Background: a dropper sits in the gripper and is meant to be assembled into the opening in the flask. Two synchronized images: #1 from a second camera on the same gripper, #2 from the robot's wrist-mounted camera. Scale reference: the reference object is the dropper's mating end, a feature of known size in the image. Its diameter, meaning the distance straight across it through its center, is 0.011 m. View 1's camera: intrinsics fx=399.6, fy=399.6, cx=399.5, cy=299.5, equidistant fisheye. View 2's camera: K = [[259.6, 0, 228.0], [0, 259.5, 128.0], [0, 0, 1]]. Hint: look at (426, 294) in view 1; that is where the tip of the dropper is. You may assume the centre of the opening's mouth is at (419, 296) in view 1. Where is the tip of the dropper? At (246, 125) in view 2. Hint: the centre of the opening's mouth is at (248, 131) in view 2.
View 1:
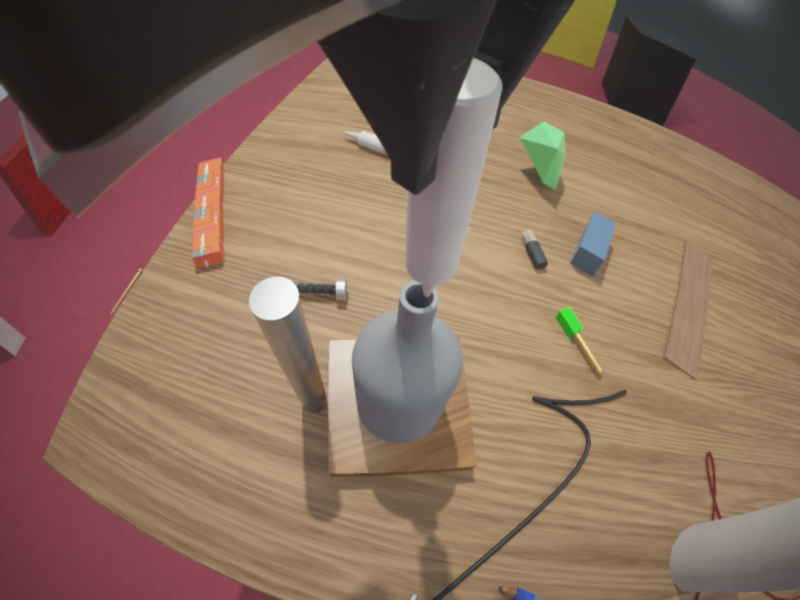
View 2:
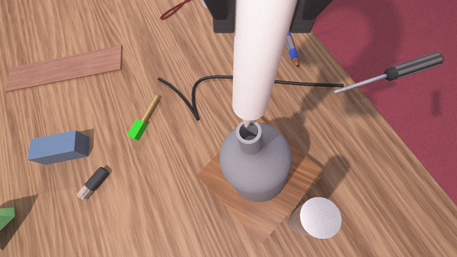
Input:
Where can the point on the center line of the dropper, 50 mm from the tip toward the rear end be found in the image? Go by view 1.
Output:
(436, 224)
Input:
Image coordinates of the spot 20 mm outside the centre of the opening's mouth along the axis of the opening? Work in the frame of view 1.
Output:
(425, 267)
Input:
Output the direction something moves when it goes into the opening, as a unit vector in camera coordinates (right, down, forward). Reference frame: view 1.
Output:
[-0.06, 0.54, 0.84]
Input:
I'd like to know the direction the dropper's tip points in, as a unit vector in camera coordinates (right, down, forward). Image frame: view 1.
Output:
[0.00, 0.41, 0.91]
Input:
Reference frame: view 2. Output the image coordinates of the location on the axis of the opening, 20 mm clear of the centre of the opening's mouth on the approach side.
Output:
(245, 119)
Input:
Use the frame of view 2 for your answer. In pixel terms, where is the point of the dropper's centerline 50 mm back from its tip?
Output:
(253, 79)
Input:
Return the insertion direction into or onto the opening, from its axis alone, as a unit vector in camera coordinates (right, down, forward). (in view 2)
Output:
[0.15, 0.35, 0.92]
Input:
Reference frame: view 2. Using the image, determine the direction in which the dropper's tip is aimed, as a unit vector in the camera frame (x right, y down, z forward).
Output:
[0.00, 0.41, 0.91]
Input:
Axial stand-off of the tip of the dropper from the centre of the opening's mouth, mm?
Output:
2.7 mm
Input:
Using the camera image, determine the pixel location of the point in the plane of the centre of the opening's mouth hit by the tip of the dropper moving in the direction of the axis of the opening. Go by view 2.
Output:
(246, 127)
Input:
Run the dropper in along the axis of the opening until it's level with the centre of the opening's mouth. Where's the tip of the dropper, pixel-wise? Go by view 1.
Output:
(426, 298)
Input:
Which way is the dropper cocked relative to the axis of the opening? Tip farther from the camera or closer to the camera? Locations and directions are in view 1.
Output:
Farther
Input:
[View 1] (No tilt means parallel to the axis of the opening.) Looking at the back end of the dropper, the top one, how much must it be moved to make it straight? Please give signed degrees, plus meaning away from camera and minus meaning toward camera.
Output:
+9.1°
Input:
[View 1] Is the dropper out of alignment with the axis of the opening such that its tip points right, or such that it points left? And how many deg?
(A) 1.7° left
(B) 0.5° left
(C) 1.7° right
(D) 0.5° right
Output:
C
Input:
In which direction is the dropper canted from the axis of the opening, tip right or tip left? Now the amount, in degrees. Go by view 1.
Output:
Right, 1.7°
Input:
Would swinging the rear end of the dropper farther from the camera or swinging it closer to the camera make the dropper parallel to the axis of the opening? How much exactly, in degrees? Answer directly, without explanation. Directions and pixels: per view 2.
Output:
Closer, 1.3°
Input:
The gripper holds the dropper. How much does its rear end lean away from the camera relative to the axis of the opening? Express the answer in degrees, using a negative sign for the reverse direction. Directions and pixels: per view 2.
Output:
+1.3
